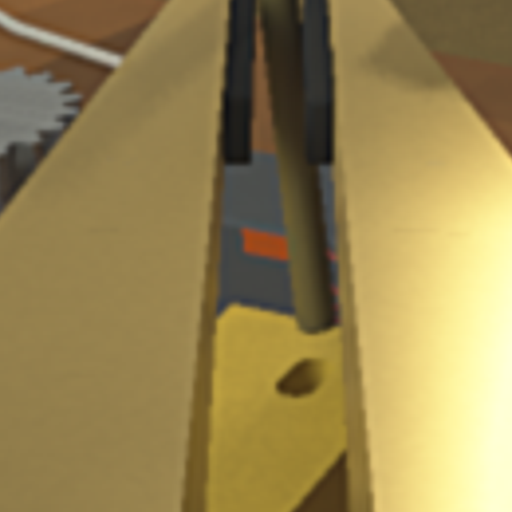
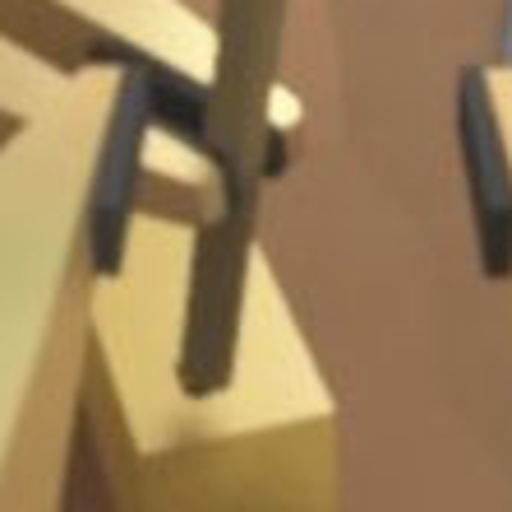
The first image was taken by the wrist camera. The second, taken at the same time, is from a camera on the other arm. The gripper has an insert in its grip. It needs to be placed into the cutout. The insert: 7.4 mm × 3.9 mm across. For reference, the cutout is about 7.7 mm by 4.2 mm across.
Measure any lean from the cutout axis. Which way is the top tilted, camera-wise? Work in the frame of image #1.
Away from the camera.

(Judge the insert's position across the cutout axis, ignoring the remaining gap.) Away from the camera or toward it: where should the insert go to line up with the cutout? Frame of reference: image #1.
Toward it

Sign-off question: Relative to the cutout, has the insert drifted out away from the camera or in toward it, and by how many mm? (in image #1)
Out away from the camera, 3.6 mm

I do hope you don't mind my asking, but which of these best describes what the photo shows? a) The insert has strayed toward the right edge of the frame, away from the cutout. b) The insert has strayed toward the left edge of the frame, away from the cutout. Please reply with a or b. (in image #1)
a

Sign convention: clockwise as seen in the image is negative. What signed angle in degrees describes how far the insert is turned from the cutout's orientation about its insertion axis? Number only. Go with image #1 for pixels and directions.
28

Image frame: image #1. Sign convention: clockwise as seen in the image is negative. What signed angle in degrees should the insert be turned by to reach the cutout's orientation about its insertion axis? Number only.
-28

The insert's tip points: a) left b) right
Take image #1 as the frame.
b

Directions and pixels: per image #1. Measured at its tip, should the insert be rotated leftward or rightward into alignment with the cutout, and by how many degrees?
Leftward, 4°
